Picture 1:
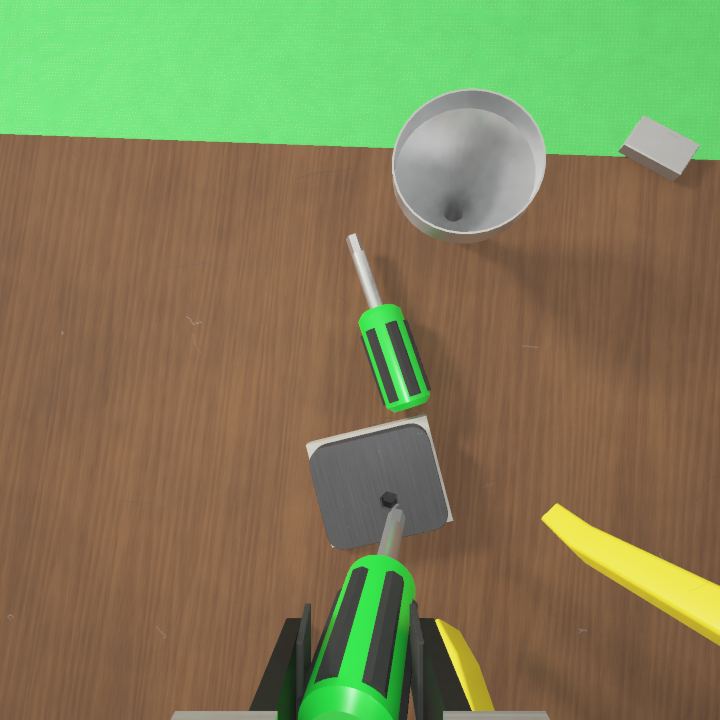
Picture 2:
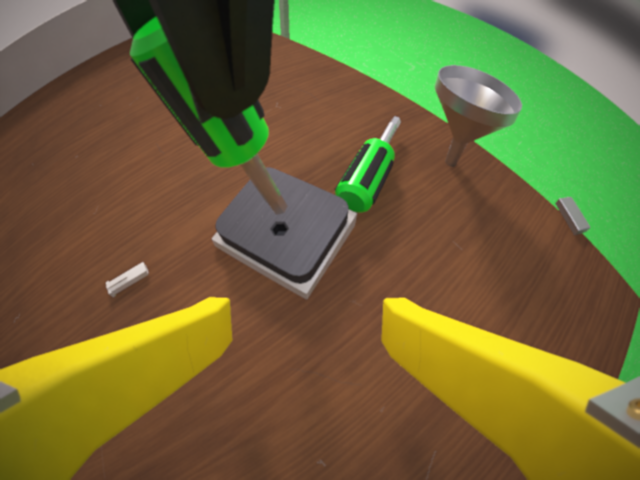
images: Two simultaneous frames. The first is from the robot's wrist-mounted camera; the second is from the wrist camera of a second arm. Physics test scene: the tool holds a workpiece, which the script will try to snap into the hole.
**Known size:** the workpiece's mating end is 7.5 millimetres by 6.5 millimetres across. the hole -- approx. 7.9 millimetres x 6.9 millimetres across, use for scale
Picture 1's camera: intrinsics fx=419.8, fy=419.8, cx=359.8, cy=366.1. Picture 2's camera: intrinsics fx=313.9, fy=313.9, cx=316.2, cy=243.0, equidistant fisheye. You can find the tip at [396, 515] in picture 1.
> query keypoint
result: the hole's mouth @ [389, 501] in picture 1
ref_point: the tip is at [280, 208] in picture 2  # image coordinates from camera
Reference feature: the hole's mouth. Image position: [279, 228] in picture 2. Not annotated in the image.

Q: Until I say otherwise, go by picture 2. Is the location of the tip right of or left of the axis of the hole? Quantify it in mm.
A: right, 2.7 mm
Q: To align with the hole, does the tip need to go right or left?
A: left
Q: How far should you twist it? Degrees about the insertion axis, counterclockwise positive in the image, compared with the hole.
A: -6
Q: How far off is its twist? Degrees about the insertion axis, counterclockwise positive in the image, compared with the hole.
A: +6
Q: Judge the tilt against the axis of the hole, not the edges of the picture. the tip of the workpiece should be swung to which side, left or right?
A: left
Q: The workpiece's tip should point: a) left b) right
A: a
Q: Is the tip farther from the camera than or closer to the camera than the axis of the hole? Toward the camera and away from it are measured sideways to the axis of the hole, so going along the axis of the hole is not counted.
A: closer
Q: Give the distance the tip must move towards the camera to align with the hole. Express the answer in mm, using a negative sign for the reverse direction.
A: -2.5
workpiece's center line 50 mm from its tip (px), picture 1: [377, 598]
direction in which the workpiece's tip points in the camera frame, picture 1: [0.20, -0.18, 0.96]
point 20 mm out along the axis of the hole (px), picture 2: [273, 206]
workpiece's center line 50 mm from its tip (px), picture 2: [230, 130]
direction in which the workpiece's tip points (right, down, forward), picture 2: [0.24, 0.42, 0.87]
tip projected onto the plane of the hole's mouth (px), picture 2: [285, 231]
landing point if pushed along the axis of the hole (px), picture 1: [396, 499]
